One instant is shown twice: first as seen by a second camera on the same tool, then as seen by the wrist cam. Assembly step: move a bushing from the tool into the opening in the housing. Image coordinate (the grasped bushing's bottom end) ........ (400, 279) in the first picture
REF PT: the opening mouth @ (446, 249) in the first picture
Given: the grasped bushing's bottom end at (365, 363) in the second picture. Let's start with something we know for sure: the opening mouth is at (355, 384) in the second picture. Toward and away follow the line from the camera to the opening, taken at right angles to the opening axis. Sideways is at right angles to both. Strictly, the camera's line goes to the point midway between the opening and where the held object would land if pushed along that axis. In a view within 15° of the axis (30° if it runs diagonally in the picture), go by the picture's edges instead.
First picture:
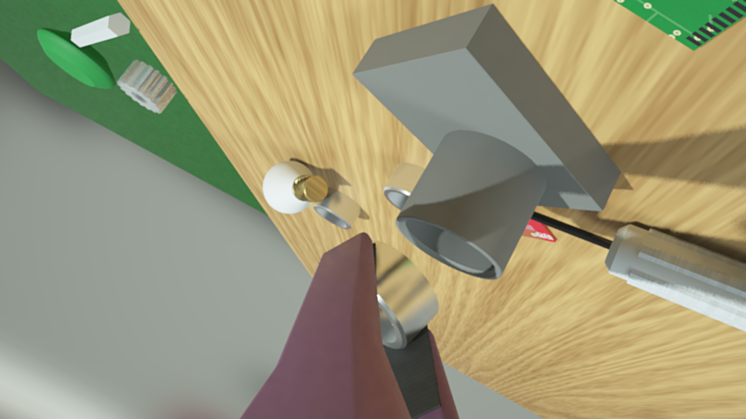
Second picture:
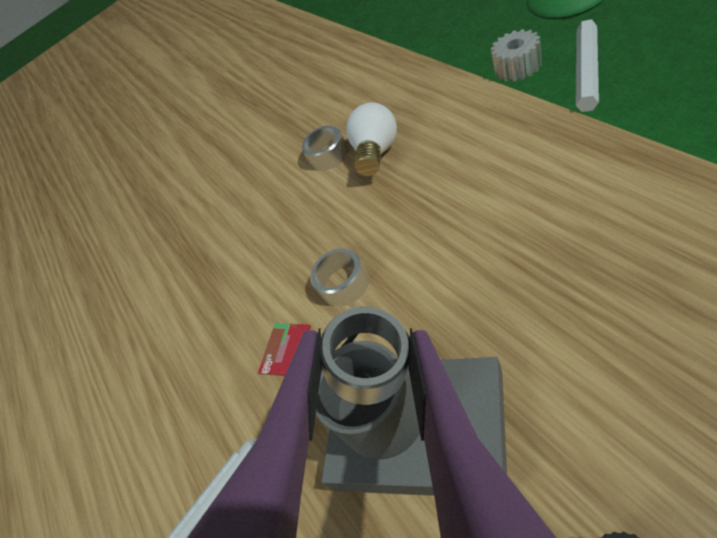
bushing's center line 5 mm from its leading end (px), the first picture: (389, 289)
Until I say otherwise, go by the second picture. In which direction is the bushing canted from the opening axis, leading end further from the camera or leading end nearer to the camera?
further
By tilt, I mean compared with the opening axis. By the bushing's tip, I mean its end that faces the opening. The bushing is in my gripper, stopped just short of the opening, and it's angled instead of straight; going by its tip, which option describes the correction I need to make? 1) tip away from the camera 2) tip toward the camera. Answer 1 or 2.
2
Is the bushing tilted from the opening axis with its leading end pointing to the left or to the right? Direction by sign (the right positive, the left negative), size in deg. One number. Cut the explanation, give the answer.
-14
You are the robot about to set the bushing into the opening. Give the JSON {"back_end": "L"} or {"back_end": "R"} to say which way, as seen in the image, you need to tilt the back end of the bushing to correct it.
{"back_end": "L"}
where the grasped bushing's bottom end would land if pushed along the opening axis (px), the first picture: (426, 232)
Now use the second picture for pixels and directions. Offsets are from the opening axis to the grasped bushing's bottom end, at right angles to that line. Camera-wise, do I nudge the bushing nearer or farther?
farther
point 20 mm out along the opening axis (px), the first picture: (418, 301)
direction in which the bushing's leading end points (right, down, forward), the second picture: [0.00, 0.56, 0.83]
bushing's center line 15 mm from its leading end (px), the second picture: (365, 345)
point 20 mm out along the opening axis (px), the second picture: (337, 363)
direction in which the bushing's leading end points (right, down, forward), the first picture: [0.69, -0.59, 0.43]
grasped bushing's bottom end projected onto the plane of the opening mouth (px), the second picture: (379, 382)
